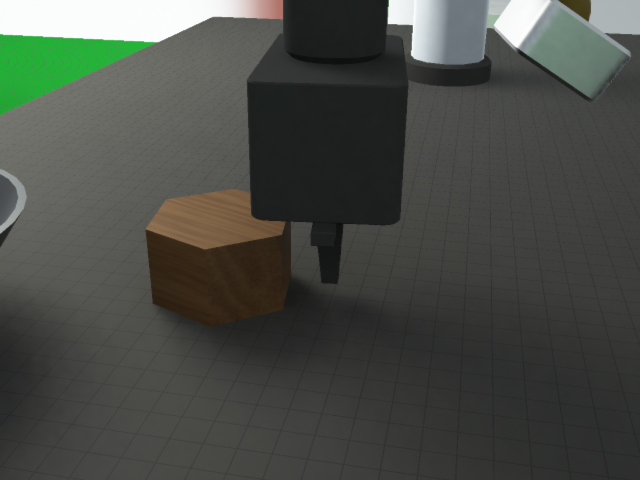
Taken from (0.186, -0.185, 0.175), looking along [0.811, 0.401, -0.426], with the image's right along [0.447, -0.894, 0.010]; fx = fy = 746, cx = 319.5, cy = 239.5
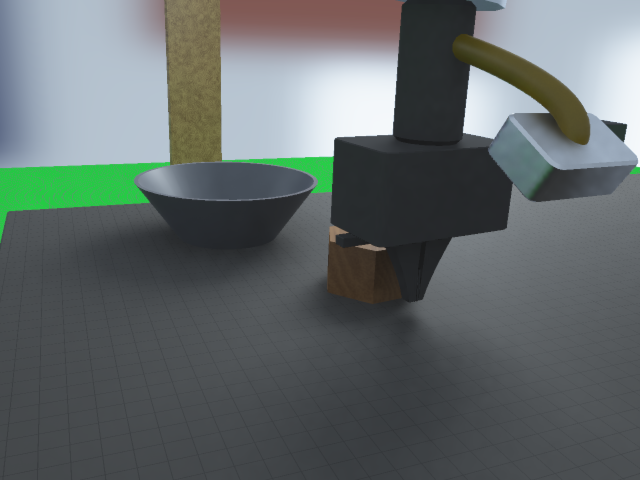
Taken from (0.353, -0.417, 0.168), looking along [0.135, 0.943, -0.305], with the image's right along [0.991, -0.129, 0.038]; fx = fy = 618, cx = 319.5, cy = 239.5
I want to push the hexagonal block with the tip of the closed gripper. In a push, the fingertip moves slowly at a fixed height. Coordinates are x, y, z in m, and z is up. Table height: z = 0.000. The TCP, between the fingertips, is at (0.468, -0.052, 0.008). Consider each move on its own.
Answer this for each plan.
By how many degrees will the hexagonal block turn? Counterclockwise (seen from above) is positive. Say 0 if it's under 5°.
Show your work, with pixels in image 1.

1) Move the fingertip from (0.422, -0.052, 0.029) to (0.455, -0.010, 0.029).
Center of mass: (222, 253)
Path: (282, 281) to (239, 232)
Looking along the push, its line passes 0.008 m right of the center of mass.
Pushing on the right turns it counterclockwise.
Answer: 26

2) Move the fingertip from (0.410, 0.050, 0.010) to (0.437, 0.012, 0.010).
Center of mass: (222, 253)
Path: (78, 279) to (179, 272)
The line of the push goes through the center of mass.
That leaves almost no lever to turn it.
Answer: 0

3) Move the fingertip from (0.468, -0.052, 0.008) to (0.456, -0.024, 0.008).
Center of mass: (222, 253)
Path: (330, 278) to (266, 275)
Looking along the push, its line passes 0.001 m left of the center of mass.
That leaves almost no lever to turn it.
Answer: 0

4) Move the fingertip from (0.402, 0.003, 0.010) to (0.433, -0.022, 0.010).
Center of mass: (222, 253)
Path: (148, 309) to (237, 292)
Looking along the push, its line passes 0.024 m right of the center of mass.
Pushing on the right turns it counterclockwise.
Answer: 32
